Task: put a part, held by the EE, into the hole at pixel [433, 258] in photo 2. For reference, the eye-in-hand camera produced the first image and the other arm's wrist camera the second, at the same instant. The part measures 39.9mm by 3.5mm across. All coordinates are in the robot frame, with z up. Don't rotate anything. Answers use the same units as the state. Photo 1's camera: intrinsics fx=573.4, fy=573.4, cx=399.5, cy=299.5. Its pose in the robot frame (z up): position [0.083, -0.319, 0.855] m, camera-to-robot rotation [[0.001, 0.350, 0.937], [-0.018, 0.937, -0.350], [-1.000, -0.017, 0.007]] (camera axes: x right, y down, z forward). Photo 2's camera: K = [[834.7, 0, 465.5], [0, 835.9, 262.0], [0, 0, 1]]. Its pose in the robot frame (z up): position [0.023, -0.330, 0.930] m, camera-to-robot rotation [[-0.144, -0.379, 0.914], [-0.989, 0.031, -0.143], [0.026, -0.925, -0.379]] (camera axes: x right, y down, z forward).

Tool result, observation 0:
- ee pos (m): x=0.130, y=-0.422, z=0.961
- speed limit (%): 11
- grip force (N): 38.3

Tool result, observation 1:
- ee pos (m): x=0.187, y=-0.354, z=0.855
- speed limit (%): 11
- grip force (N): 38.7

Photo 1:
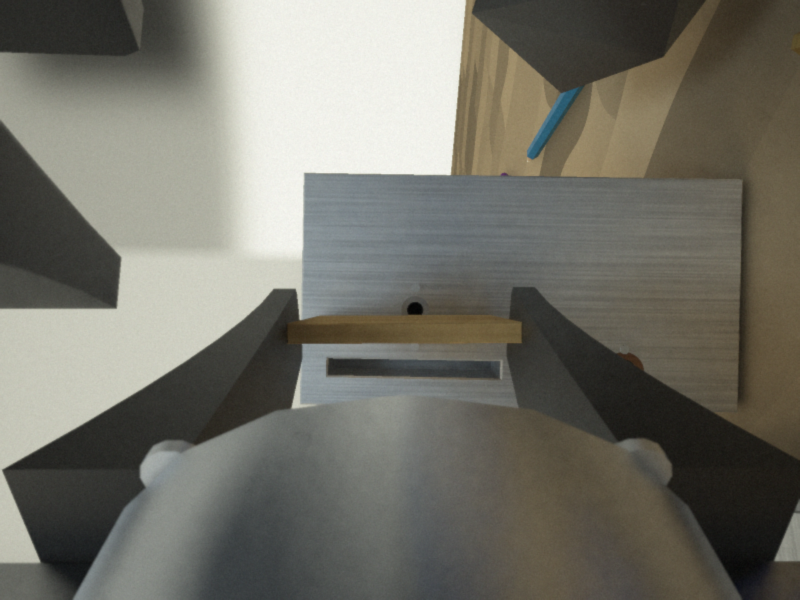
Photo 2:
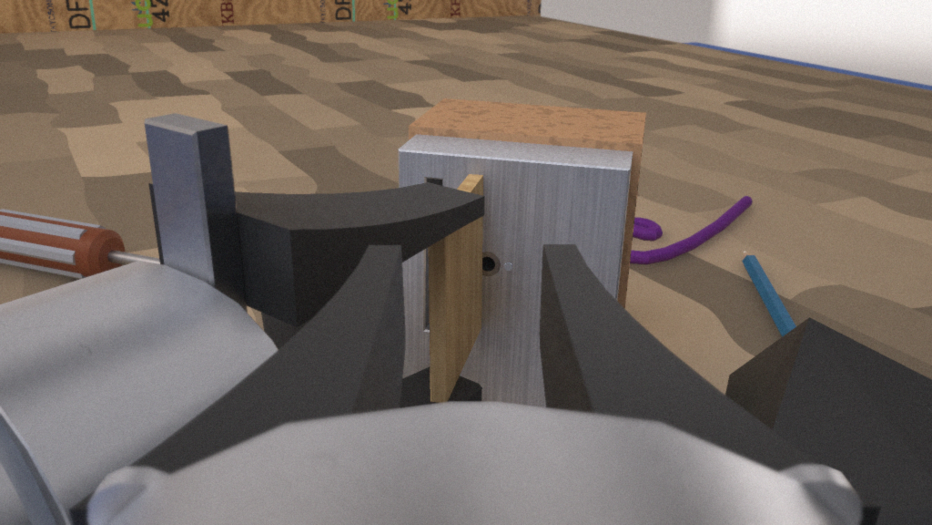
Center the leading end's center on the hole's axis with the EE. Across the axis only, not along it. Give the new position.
x=0.191, y=-0.344, z=0.853
